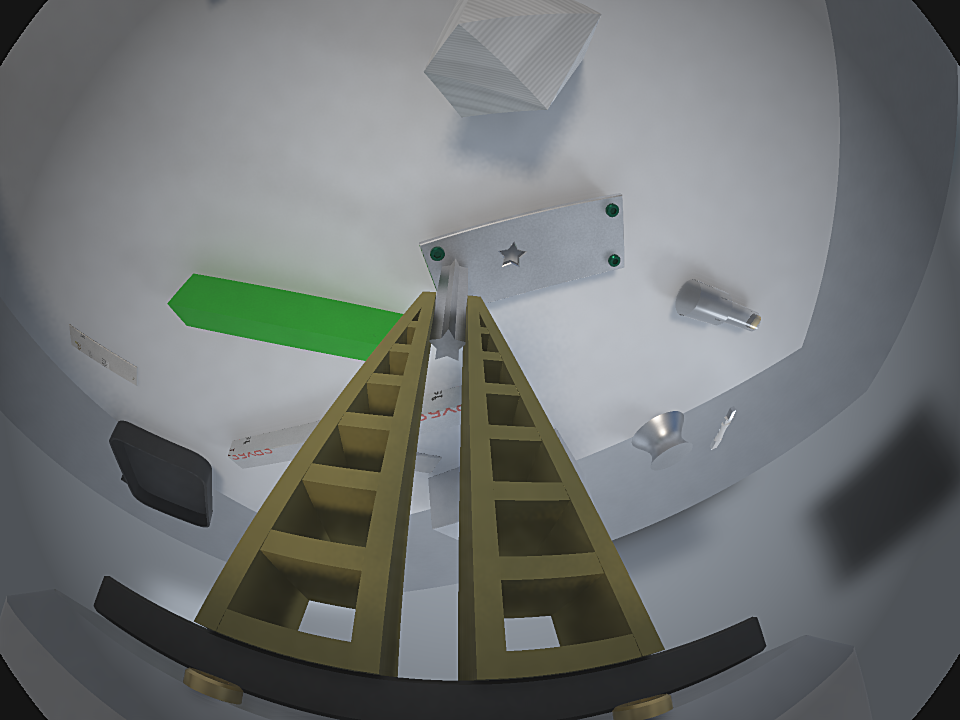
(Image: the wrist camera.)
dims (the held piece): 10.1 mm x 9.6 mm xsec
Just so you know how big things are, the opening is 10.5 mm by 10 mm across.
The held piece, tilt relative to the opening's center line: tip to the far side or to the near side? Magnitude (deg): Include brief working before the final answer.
Tip at (454, 271)
50 mm back along its center line: (448, 340)
If it were straight, that would be at (469, 357)
The difference has a component of 21.6 px to the near side
At about 2.86 px/mm, that's 21.6 / 2.86 = 7.6 mm
Its rear end leans asin(7.6 / 50) = 9° that way, so its tip points to the far side
=> 9° to the far side
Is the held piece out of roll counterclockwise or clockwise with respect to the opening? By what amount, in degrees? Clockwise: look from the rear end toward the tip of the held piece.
2° clockwise
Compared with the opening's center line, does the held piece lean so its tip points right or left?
Right
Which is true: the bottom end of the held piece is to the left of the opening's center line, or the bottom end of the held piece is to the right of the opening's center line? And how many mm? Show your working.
Tip at (454, 271), opening at (512, 255)
Gap along the axis ≈ 1.0 mm
Pushed straight in, it lands at (454, 270)
Its miss has a component of 59.6 px left
Scale that way ≈ 2.57 px/mm
Offset = 59.6 / 2.57 = 23.2 mm
=> 23.2 mm left
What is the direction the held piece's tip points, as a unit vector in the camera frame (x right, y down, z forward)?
[-0.03, -0.58, 0.81]
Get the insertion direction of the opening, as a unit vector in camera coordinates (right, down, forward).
[-0.14, -0.67, 0.73]
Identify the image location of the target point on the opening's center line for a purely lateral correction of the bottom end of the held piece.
(512, 256)
